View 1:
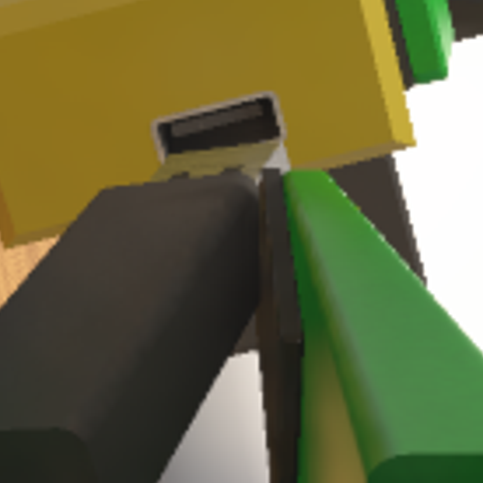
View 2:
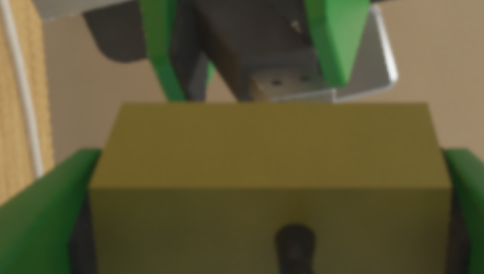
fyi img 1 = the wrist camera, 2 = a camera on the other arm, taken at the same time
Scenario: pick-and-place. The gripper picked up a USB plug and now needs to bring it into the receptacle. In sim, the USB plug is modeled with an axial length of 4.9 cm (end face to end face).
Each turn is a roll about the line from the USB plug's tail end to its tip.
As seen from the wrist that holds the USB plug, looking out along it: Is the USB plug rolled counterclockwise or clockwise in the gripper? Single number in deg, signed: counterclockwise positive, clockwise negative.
17

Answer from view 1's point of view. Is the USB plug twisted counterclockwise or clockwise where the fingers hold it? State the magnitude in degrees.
Counterclockwise, 17 degrees
